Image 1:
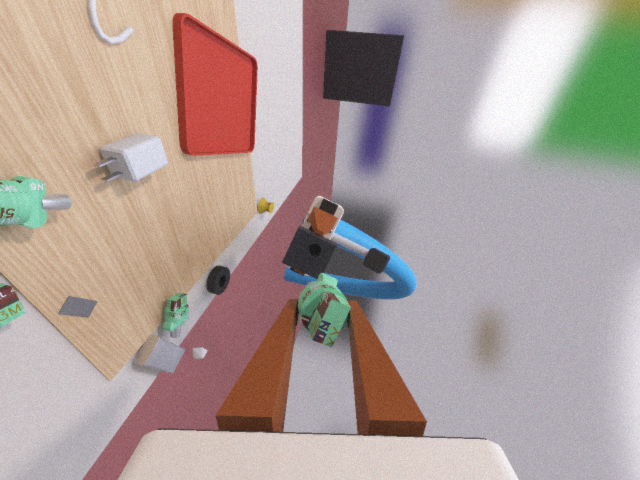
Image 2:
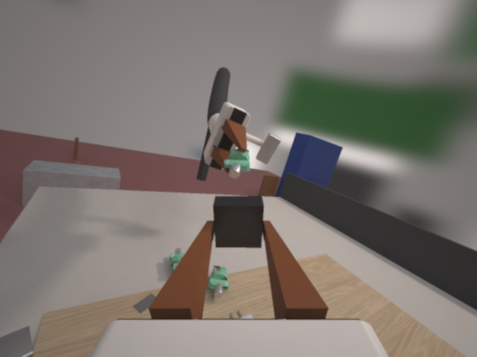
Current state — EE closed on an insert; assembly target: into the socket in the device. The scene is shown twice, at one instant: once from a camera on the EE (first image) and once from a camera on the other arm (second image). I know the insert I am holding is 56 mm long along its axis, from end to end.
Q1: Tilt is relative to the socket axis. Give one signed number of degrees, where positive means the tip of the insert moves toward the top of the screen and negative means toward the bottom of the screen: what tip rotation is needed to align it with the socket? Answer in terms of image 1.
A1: 4
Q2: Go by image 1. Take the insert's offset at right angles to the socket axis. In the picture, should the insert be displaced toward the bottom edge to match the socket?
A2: No
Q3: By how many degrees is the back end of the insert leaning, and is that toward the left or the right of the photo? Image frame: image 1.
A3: 12°, toward the right.
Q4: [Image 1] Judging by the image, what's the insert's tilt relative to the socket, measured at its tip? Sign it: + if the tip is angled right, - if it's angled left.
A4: -12°
